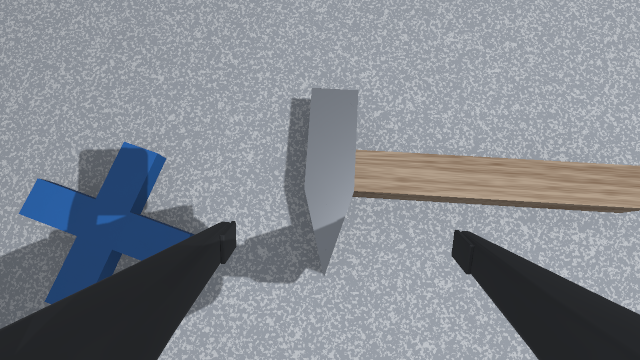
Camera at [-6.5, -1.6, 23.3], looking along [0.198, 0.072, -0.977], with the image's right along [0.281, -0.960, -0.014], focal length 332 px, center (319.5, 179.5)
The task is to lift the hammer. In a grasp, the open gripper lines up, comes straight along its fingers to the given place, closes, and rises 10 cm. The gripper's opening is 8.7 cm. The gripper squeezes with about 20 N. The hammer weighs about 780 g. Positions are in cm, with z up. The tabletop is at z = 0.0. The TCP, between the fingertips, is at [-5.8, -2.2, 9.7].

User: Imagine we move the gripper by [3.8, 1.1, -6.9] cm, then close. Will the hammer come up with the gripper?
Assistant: Yes
